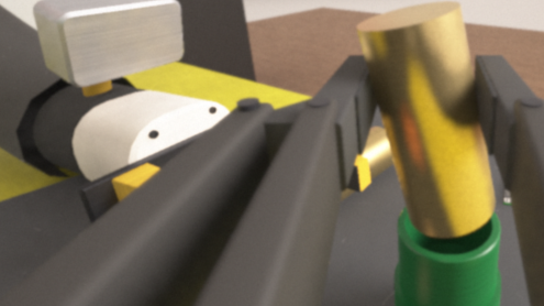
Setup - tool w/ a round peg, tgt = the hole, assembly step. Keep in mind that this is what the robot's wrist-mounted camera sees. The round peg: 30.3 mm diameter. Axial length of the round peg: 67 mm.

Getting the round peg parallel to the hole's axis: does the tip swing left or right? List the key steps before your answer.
Tip at (451, 205)
50 mm back along its center line: (420, 70)
If it were straight, that would be at (455, 67)
The difference has a component of 34.2 px left
At about 3.32 px/mm, that's 34.2 / 3.32 = 10.3 mm
Its top leans asin(10.3 / 50) = 12° that way, so its tip points right
So: left
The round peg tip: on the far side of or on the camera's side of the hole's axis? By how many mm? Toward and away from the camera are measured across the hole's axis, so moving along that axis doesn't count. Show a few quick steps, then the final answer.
Tip at (451, 205), hole at (448, 221)
Gap along the axis ≈ 11.9 mm
Pushed straight in, it lands at (450, 232)
Its miss has a component of 10.9 px towards the camera
Scale that way ≈ 1.91 px/mm
Offset = 10.9 / 1.91 = 5.7 mm
So: camera's side, 5.7 mm
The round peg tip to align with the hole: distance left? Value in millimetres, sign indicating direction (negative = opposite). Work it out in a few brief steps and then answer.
Tip at (451, 205), hole at (448, 221)
Gap along the axis ≈ 11.9 mm
Pushed straight in, it lands at (450, 232)
Its miss has a component of 2.3 px right
Scale that way ≈ 2.76 px/mm
Offset = 2.3 / 2.76 = 0.8 mm
So: 0.8
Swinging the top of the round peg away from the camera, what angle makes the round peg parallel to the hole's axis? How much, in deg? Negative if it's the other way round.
1
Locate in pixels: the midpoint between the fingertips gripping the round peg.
(425, 79)
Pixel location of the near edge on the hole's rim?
(447, 254)
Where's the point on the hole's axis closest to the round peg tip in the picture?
(449, 194)
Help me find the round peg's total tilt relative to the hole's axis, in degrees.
12 degrees
